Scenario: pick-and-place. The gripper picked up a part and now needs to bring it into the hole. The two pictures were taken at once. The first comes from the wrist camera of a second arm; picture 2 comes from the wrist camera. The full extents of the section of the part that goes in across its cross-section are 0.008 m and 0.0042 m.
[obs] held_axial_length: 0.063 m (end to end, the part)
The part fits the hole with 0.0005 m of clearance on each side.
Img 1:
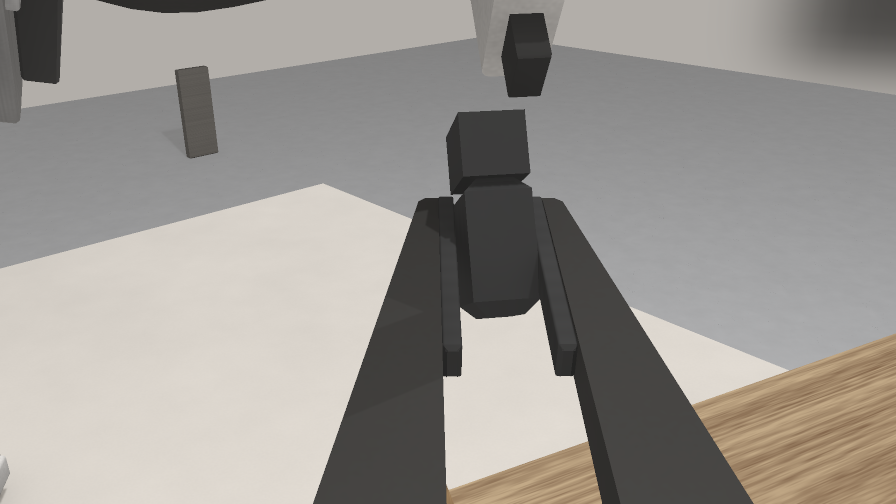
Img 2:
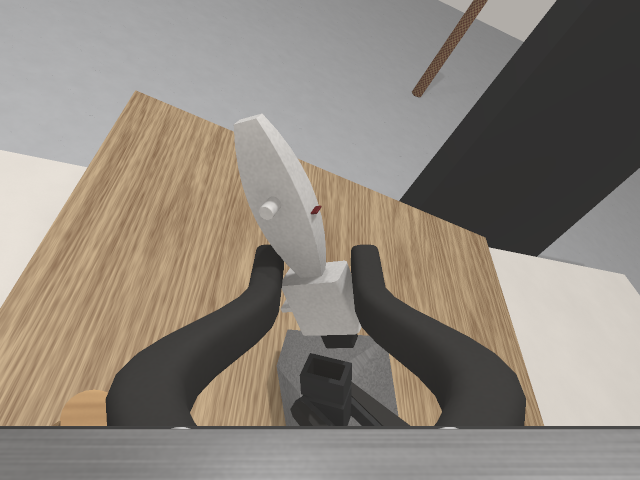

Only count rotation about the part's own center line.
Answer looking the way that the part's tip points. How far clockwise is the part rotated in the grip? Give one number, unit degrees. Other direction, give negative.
+21
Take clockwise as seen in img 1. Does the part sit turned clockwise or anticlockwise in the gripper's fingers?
Anticlockwise
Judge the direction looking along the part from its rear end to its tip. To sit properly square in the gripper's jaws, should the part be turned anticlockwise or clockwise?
Anticlockwise
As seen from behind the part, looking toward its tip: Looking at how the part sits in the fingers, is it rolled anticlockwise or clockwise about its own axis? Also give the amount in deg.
21° clockwise
